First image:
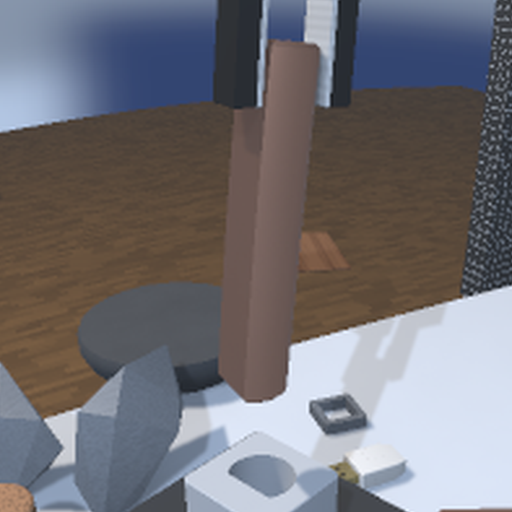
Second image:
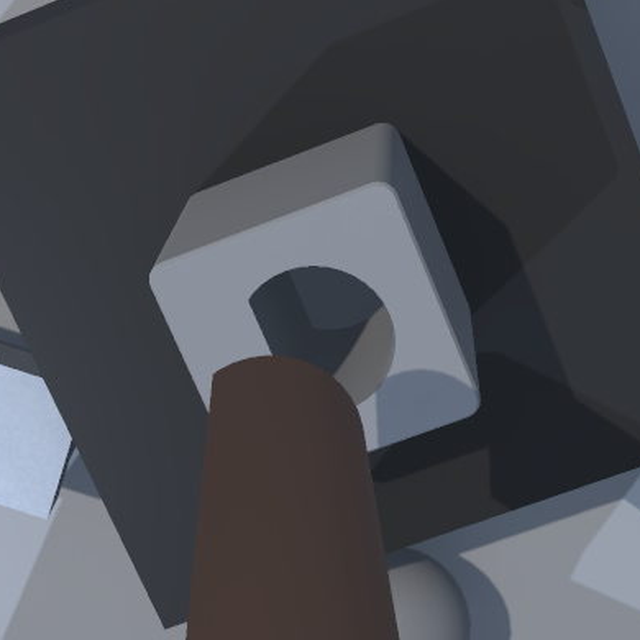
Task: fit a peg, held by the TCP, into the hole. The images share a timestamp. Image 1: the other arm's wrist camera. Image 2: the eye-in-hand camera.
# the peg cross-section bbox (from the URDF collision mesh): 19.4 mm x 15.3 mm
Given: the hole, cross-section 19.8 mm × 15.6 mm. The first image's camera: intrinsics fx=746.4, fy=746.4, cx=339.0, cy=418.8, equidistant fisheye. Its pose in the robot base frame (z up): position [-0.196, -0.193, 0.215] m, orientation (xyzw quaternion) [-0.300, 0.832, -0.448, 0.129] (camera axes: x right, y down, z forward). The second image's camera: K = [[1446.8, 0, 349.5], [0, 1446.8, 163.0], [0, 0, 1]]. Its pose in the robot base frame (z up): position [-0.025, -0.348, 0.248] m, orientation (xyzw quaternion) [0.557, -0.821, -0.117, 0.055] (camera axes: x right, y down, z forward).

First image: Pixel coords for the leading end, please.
(249, 387)

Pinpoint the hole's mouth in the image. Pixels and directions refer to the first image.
(261, 475)

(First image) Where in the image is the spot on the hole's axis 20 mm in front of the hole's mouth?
(261, 418)

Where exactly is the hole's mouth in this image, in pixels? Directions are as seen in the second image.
(315, 341)

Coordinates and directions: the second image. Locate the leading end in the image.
(270, 440)

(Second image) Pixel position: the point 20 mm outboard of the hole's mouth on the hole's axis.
(304, 409)

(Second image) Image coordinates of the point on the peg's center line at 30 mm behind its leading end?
(271, 582)

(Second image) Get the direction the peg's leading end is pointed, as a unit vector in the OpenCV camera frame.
[-0.06, -0.21, 0.98]

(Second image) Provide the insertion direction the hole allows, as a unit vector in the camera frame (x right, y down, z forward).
[0.04, -0.25, 0.97]

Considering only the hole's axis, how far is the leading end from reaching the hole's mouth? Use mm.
30 mm

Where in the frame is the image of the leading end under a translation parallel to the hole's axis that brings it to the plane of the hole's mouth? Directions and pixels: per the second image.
(292, 334)

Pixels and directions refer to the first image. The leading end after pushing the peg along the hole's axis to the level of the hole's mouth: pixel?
(251, 476)

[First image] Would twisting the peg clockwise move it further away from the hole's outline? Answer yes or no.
Yes

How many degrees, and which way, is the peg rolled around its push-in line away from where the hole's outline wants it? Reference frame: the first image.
20° clockwise.

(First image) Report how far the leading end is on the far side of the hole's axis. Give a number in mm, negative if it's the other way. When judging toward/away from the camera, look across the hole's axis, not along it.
0

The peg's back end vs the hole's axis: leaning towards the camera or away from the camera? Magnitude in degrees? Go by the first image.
away, 5°

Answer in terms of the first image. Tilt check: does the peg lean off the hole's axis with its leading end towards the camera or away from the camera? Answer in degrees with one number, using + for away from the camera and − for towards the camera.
-5

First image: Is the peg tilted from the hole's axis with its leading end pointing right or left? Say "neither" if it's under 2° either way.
left
